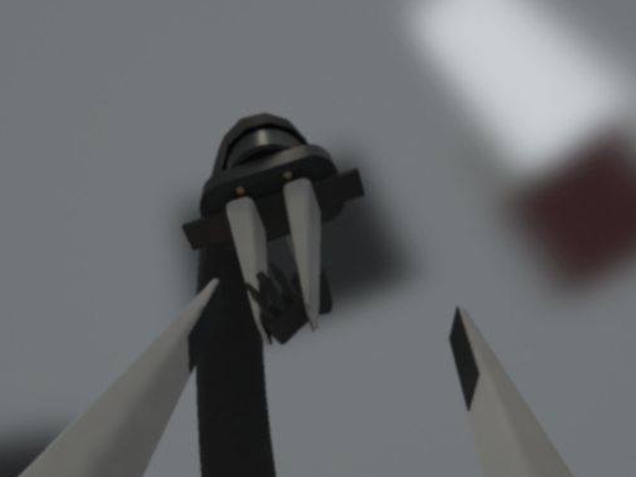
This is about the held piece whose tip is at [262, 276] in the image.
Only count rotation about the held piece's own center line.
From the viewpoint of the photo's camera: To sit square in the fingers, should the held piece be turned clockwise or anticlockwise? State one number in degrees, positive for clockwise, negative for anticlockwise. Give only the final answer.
+30.6
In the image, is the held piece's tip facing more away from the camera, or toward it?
Toward
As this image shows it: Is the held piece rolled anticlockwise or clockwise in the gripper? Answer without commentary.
Anticlockwise
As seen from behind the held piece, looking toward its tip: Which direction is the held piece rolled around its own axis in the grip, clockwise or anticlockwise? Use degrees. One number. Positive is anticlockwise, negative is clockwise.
-30.6
